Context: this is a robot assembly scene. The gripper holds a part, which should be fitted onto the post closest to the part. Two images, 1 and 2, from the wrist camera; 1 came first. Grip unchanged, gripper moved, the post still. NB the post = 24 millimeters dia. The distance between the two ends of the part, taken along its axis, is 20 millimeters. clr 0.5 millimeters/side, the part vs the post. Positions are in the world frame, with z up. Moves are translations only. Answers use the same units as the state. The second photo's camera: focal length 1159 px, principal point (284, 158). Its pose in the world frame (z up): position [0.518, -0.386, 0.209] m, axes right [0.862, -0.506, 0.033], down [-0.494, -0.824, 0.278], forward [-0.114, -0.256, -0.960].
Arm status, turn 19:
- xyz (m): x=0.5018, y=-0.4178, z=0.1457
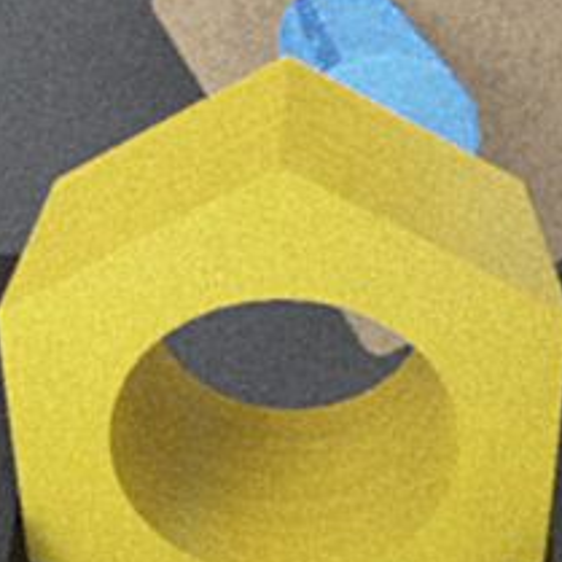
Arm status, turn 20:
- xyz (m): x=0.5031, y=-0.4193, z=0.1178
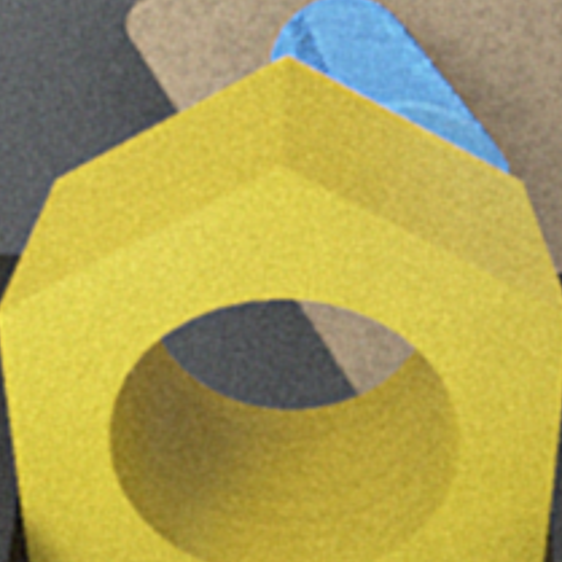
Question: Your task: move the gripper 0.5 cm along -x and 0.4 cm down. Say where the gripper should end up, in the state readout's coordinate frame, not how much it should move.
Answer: x=0.4981, y=-0.4193, z=0.1138

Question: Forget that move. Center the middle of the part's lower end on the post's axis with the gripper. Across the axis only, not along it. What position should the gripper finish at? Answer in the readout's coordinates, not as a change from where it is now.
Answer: x=0.5142, y=-0.4244, z=0.1178

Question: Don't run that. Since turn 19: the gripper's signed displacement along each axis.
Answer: x=0.0013, y=-0.0015, z=-0.0279
